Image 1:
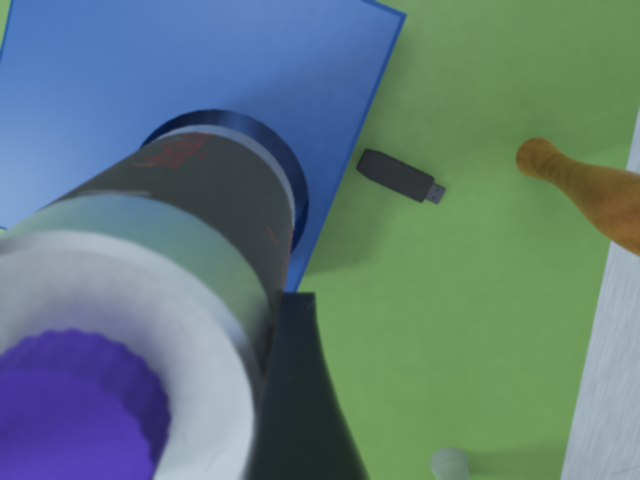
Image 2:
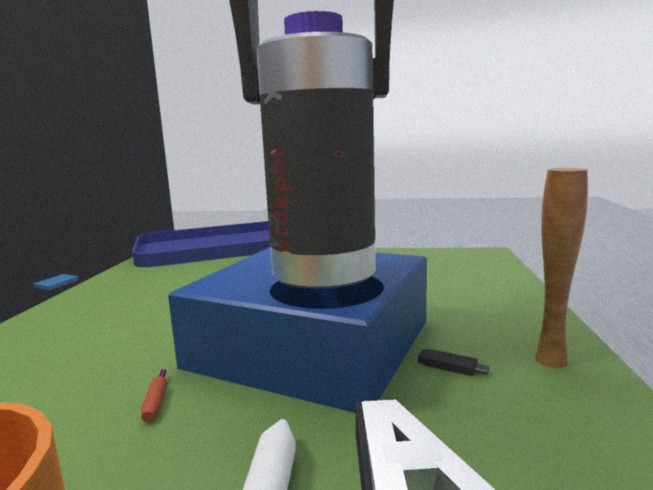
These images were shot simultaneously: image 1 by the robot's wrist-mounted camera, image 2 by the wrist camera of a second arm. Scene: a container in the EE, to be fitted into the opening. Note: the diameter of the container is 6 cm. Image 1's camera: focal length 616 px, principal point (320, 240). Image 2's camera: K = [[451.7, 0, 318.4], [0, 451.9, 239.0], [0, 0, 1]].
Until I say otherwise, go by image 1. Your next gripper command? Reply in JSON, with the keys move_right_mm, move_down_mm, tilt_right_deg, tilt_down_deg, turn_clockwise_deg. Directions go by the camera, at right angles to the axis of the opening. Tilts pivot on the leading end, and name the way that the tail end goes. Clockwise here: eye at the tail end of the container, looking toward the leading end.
{"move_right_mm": 1.3, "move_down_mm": -0.5, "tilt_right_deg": 0, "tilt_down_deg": 0, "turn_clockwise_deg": 0}
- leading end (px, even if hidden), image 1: (209, 210)
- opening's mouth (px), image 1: (217, 202)
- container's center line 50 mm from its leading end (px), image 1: (178, 257)
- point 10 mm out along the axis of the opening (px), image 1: (213, 209)
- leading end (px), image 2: (323, 272)
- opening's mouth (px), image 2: (326, 287)
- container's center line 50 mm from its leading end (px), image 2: (320, 186)
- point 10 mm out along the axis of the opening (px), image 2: (325, 270)
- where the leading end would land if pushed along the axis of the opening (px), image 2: (324, 287)
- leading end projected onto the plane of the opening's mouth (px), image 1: (214, 203)
